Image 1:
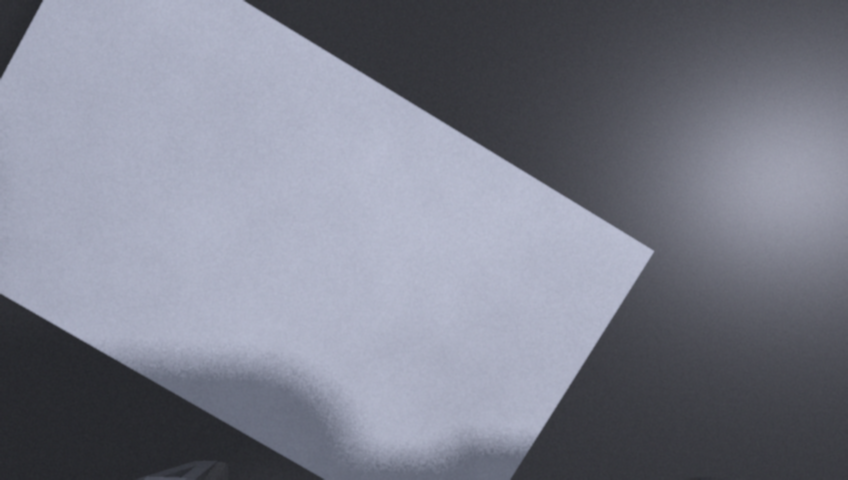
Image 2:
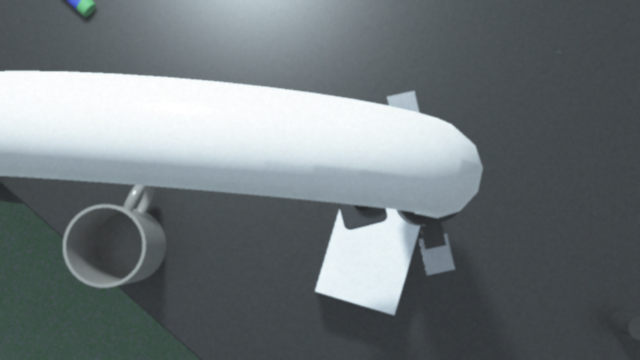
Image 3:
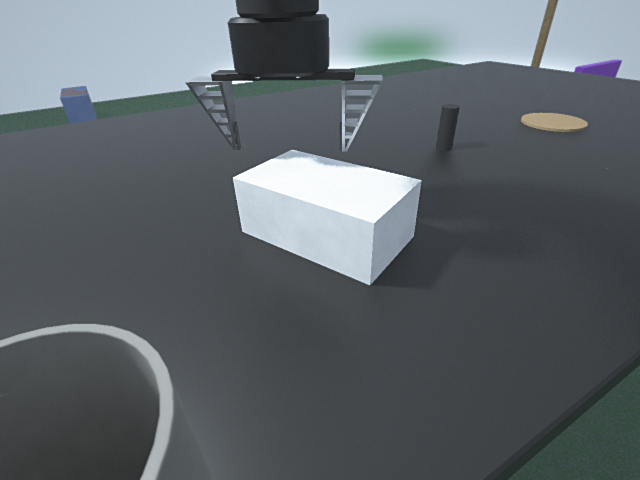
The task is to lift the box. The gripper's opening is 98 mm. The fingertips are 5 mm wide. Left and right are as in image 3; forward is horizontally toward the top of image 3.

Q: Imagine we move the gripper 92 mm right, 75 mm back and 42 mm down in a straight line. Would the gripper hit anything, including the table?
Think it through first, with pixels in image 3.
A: Path of the gripper's tip: (289, 149) to (393, 224)
Height above the table: 65 mm to 23 mm
After 31 mm, a finger hits the box at (261, 164).
Answer: Yes
